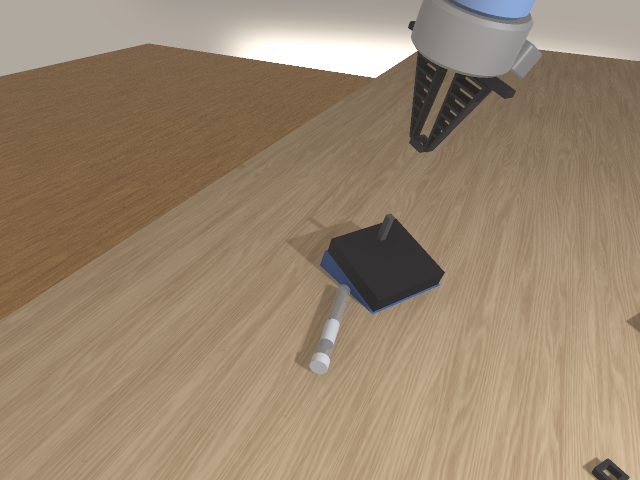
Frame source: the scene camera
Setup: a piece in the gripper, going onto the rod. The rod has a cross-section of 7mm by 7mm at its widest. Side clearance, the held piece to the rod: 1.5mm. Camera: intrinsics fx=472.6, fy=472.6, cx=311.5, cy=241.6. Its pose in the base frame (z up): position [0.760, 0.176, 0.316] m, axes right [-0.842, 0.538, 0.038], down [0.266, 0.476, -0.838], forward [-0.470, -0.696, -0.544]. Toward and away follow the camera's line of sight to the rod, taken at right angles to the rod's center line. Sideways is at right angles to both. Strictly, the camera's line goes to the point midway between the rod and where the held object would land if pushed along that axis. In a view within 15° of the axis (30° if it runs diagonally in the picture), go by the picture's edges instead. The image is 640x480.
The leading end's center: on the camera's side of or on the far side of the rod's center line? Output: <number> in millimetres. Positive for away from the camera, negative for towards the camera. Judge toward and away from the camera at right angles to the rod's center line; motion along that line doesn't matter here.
0.5
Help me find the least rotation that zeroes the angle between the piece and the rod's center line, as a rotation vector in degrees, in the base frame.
[0, 0, 0]
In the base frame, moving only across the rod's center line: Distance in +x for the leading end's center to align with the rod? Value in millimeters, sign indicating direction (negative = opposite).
0.8
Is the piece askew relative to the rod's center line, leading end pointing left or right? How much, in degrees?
0.0°
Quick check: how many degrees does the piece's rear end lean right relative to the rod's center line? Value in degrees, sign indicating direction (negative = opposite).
0.0
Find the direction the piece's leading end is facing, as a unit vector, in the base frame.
[0.00, -0.27, -0.96]
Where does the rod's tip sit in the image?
(390, 216)
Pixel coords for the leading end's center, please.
(420, 146)
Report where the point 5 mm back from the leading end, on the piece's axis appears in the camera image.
(422, 142)
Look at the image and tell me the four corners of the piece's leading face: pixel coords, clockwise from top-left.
(408, 142), (421, 139), (433, 150), (419, 153)
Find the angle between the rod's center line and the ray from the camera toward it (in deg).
50.5
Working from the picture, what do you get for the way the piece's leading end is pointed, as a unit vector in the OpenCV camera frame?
[-0.19, 0.68, 0.71]
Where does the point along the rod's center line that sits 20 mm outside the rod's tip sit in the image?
(396, 202)
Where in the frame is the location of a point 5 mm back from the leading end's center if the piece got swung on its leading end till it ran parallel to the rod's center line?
(422, 142)
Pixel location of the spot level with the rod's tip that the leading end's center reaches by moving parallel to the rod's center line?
(391, 216)
